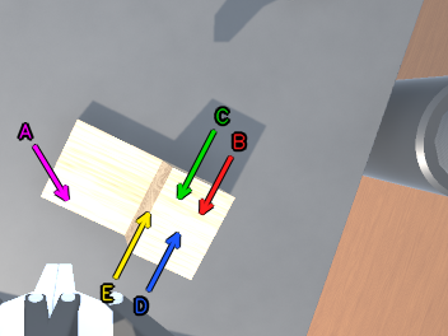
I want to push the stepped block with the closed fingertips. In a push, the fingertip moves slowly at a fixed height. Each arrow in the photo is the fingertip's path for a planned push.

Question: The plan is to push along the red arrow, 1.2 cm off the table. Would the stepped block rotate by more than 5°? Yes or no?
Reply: Yes
